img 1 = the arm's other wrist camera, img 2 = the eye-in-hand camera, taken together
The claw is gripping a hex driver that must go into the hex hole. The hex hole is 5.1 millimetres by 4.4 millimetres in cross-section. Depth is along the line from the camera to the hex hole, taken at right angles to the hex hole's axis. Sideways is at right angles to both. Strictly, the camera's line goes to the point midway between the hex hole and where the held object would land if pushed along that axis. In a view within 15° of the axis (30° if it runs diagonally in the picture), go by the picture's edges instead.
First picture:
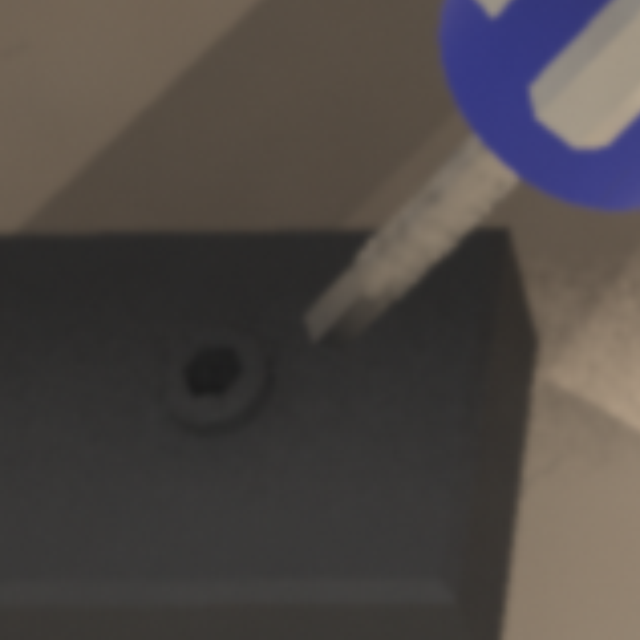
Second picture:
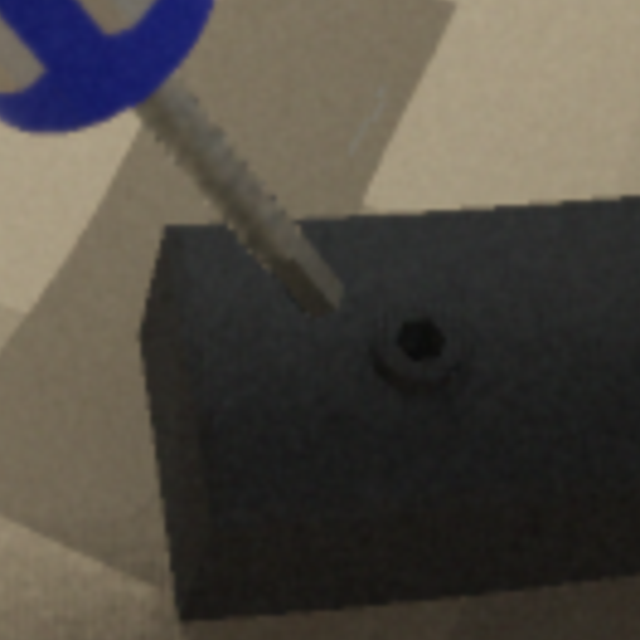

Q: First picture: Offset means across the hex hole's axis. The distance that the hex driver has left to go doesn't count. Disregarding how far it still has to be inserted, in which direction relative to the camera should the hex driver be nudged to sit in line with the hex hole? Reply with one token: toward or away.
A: away
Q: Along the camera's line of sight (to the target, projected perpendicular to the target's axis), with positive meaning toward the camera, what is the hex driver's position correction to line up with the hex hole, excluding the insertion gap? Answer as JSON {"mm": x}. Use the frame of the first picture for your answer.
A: {"mm": -5.9}
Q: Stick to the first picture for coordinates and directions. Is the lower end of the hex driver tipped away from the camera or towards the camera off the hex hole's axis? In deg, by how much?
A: away, 21°
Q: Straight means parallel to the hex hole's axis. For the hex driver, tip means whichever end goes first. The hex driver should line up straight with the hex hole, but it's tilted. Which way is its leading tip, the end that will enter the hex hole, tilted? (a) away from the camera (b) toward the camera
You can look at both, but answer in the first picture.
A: a
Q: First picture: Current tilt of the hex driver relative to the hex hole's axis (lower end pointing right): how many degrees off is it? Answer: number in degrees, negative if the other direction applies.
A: -28
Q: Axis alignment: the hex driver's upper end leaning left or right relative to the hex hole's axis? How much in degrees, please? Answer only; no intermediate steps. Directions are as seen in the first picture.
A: right, 28°
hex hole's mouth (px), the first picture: [212, 371]
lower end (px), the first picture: [330, 325]
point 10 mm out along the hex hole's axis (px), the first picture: [181, 305]
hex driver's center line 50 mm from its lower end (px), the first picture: [632, 17]
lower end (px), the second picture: [322, 298]
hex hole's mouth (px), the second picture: [421, 340]
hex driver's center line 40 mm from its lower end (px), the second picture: [114, 43]
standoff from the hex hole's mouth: 0.75 cm
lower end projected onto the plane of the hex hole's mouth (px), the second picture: [305, 344]
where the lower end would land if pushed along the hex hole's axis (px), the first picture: [349, 374]
